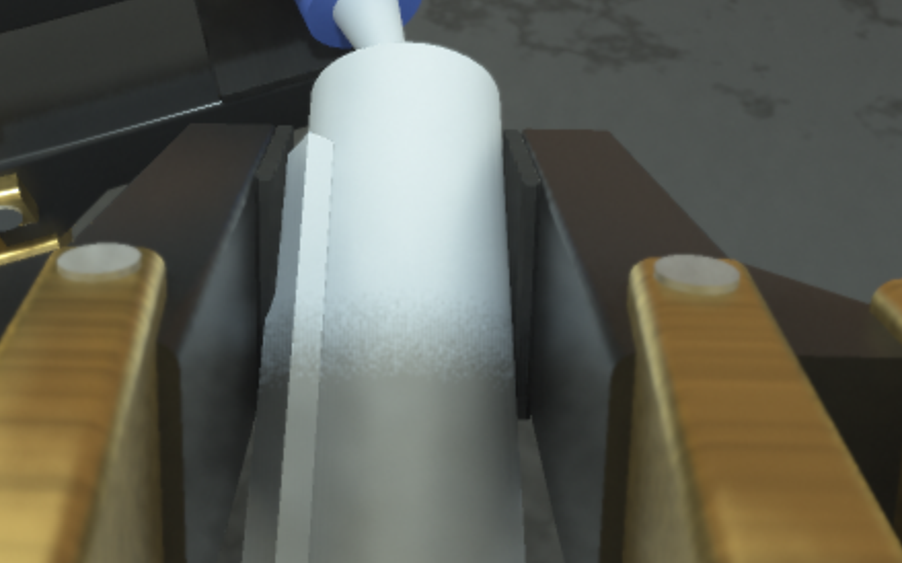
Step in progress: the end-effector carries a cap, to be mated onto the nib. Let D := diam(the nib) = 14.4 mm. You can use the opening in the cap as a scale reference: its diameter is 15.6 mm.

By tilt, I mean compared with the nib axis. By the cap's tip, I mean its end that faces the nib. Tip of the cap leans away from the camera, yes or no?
Yes

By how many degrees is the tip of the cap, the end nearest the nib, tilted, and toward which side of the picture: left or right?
19° to the right

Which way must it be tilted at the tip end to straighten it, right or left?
left

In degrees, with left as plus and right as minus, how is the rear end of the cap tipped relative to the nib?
+19°
